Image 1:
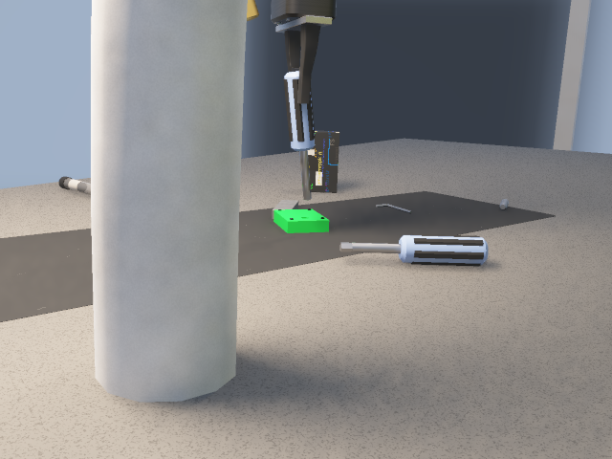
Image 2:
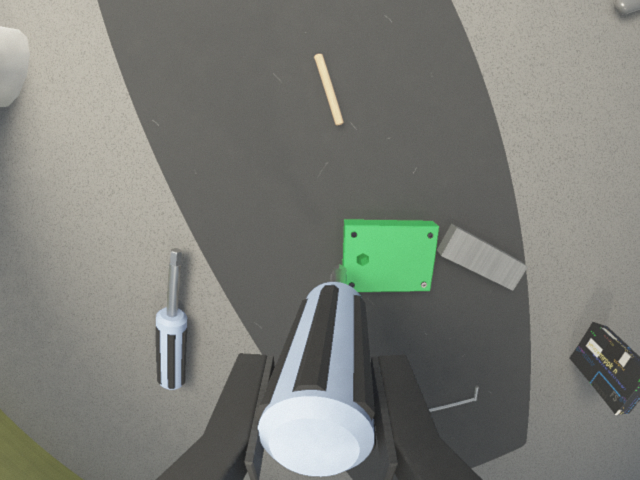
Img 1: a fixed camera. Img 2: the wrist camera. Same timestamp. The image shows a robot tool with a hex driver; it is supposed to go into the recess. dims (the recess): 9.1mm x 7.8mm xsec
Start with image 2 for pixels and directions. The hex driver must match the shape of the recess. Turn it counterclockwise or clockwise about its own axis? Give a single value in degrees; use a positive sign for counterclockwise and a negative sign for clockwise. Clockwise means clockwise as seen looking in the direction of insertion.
0
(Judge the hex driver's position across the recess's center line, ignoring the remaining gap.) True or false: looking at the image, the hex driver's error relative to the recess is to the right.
False
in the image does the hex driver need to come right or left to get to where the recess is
right
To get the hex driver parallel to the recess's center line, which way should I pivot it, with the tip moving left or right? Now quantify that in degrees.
3 degrees left
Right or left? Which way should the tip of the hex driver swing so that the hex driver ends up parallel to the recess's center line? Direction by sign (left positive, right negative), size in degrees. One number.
+3
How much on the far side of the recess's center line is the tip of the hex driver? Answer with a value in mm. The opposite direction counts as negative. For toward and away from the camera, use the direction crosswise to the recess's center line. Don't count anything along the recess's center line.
-6
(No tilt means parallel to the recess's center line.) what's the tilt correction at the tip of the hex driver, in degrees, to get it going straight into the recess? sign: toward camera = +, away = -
+10°
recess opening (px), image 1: (305, 217)
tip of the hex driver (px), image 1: (307, 199)
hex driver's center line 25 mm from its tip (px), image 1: (305, 175)
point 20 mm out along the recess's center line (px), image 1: (305, 199)
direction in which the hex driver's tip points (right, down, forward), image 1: [0.08, 0.94, 0.33]
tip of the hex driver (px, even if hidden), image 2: (339, 271)
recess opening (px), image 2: (362, 259)
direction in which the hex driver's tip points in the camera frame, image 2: [0.09, -0.19, 0.98]
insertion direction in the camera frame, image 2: [0.01, -0.34, 0.94]
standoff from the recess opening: 23 mm
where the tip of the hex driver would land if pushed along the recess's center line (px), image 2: (338, 255)
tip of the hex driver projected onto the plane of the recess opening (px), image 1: (306, 221)
